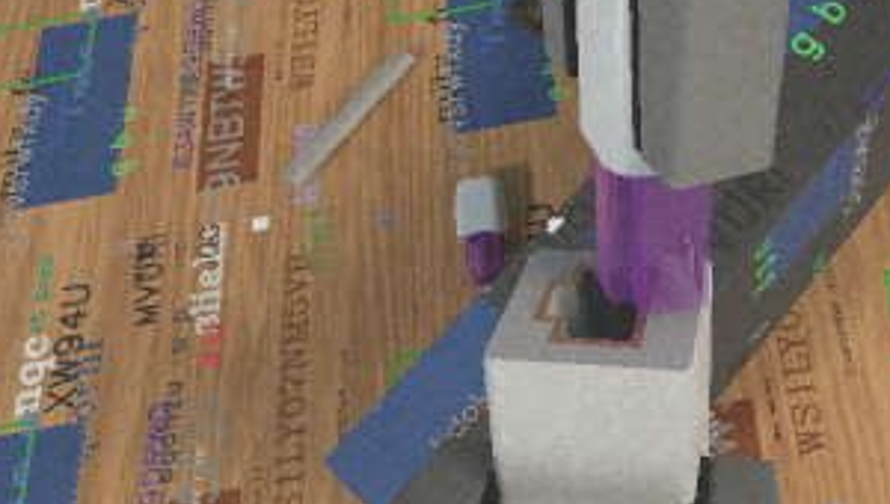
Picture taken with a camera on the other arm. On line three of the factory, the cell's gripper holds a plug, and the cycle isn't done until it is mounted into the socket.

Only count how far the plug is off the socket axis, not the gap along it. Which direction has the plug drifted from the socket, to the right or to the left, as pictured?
It has drifted to the right.
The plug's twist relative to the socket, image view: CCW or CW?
CCW
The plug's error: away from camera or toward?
Away from the camera.
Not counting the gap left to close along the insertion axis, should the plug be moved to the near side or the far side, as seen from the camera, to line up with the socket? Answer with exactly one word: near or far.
near
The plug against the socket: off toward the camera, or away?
away
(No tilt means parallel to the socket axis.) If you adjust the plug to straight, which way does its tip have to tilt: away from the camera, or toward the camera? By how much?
Away from the camera, 4 degrees
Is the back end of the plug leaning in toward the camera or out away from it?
away
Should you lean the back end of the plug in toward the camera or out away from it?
toward
